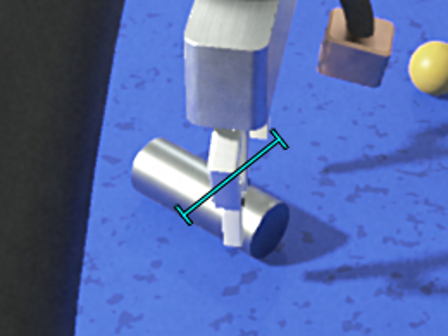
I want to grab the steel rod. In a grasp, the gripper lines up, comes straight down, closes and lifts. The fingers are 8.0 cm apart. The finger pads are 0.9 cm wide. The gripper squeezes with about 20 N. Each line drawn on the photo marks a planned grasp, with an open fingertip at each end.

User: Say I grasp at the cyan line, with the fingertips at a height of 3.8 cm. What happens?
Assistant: The fingers miss it, and close on air.
